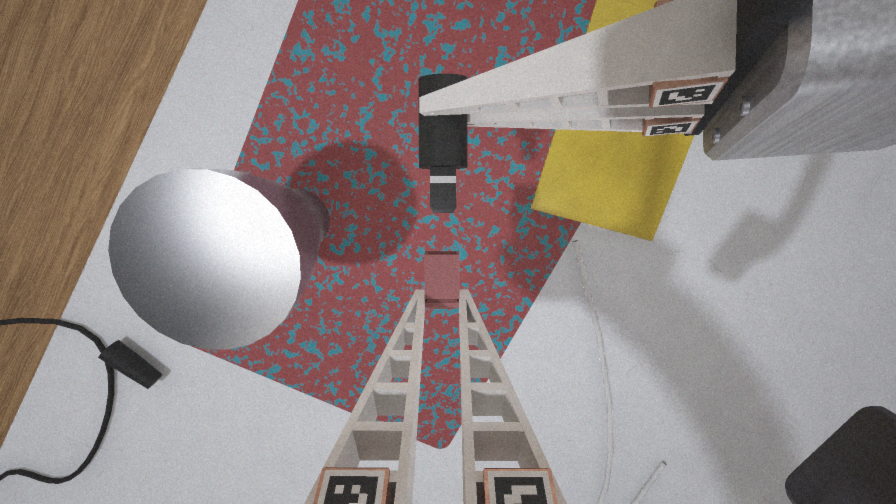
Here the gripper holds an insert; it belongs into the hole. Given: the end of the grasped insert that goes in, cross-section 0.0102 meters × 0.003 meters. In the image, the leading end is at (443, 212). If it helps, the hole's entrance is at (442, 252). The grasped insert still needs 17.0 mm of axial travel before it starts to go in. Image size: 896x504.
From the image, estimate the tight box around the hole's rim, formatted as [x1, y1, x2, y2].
[428, 251, 455, 253]

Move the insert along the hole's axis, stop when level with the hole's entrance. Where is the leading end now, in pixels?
(443, 254)

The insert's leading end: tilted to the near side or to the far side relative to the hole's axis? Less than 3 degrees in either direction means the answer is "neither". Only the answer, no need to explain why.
Near side

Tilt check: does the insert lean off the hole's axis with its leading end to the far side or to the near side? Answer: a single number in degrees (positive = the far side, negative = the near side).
-11

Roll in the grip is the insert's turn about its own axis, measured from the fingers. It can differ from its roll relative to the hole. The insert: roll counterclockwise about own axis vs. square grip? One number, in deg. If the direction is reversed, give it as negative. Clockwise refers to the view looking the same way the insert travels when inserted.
19

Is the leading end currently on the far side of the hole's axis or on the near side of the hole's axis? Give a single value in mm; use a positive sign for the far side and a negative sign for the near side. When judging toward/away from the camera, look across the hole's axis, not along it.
-3.2
